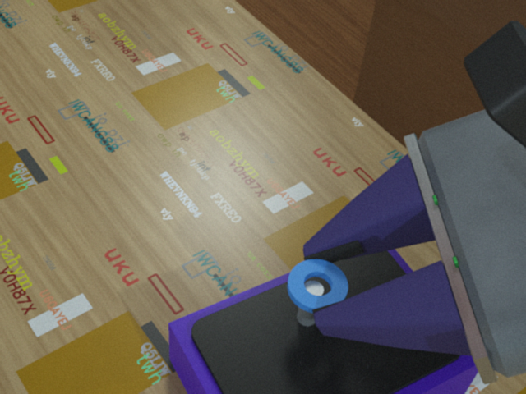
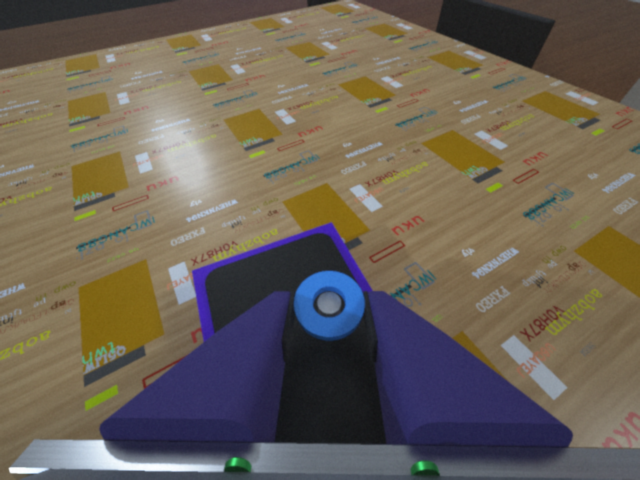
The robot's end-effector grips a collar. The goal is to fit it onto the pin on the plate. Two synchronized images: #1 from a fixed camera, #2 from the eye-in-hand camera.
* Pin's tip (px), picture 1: (313, 289)
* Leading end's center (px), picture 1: (316, 288)
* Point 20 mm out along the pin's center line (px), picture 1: (319, 263)
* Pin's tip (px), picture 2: (329, 302)
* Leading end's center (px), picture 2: (329, 306)
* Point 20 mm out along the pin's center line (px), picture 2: (329, 278)
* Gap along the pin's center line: 0 mm
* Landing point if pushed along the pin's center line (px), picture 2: (329, 306)
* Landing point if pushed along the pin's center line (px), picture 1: (316, 288)

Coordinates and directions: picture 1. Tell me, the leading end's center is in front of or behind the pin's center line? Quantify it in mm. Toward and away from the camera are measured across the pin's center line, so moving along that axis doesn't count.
1 mm behind
